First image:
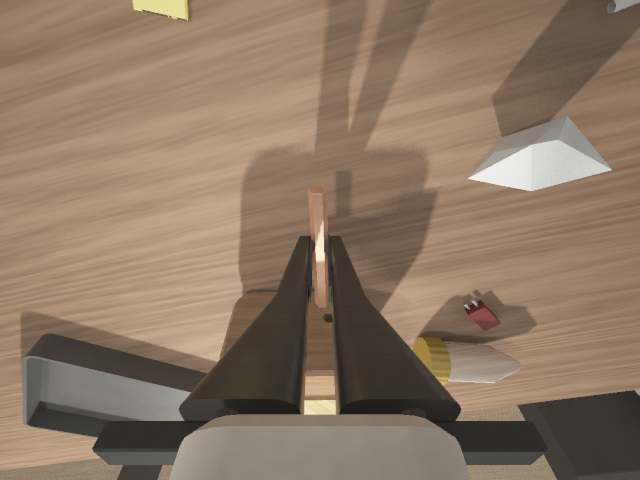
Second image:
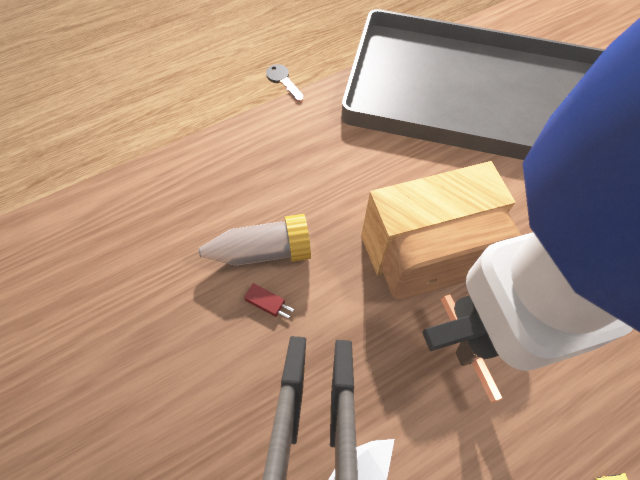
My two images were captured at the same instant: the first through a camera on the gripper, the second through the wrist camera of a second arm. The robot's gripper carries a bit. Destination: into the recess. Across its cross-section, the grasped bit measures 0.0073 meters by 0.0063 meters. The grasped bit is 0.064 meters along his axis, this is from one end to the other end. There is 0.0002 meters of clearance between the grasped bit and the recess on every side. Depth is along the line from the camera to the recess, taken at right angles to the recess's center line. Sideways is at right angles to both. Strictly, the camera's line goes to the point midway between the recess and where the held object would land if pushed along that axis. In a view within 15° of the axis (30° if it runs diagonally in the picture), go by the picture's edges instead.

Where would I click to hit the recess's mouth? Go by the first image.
(329, 317)
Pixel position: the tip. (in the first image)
(322, 303)
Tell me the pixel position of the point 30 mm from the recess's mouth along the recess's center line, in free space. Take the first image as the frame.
(330, 276)
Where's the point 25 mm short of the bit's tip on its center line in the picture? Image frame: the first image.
(320, 266)
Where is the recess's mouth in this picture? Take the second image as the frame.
(432, 281)
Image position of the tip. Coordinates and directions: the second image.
(445, 296)
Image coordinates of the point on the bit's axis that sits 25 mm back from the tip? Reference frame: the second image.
(464, 335)
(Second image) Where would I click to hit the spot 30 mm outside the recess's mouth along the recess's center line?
(452, 326)
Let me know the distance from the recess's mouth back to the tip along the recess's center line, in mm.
11.5
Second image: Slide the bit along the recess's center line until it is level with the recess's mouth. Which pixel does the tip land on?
(437, 279)
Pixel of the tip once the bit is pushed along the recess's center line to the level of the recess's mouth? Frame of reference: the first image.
(322, 317)
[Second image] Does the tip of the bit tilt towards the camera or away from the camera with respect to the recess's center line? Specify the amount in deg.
1° towards
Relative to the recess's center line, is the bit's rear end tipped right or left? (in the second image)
Right
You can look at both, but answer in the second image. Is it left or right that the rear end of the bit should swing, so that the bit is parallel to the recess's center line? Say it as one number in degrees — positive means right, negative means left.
-2
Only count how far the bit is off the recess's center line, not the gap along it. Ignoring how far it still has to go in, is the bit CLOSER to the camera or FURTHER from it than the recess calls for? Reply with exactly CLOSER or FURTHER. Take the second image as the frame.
FURTHER
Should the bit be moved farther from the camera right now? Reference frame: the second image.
No
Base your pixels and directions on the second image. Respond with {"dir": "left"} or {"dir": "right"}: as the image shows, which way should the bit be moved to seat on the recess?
{"dir": "left"}
